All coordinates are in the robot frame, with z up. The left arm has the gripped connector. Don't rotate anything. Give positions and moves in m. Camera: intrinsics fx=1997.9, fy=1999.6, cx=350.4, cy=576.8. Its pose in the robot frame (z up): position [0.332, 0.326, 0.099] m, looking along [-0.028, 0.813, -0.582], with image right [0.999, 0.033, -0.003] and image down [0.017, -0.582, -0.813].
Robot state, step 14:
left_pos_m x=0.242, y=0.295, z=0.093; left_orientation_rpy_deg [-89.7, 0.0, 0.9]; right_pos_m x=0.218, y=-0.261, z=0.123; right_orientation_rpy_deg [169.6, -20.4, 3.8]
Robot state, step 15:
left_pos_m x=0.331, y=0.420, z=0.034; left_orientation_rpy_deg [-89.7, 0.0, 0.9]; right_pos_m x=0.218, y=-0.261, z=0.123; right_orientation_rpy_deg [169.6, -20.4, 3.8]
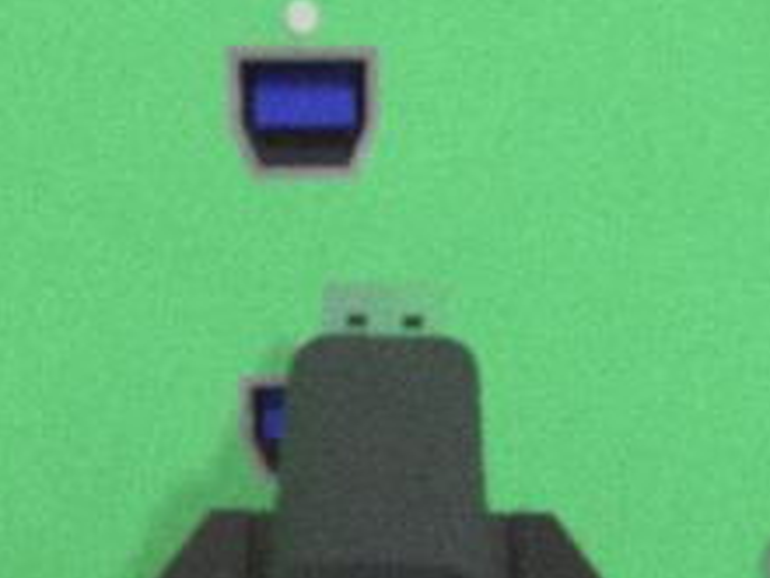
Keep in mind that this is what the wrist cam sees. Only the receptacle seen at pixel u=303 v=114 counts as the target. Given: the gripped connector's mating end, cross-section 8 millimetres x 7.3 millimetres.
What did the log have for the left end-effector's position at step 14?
x=0.242, y=0.295, z=0.093
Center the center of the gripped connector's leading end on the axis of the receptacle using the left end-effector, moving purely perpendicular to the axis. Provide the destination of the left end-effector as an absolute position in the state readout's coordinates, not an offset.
x=0.326, y=0.420, z=0.046
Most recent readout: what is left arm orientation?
[-89.7, 0.0, 0.9]
